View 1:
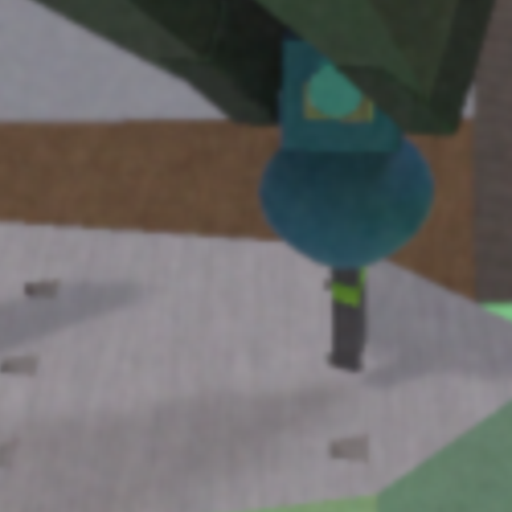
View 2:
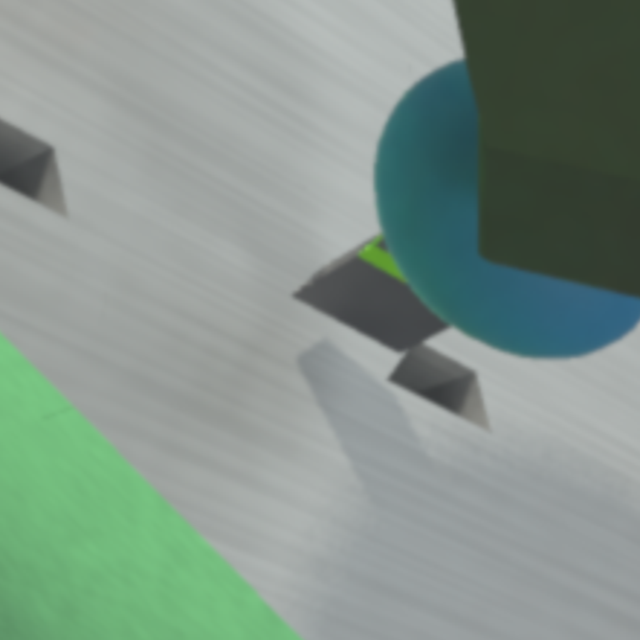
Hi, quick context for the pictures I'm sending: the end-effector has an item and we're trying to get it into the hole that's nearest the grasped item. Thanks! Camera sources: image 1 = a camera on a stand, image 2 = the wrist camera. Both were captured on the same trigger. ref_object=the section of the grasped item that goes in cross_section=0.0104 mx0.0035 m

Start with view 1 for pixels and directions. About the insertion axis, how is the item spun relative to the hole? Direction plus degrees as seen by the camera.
CW 7°
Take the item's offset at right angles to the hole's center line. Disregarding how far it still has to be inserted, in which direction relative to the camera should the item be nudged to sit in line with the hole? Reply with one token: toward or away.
away
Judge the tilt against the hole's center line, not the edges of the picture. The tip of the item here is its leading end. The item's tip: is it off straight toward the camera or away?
Away, by 9°.
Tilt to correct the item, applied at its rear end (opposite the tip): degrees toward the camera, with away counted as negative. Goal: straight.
-9°
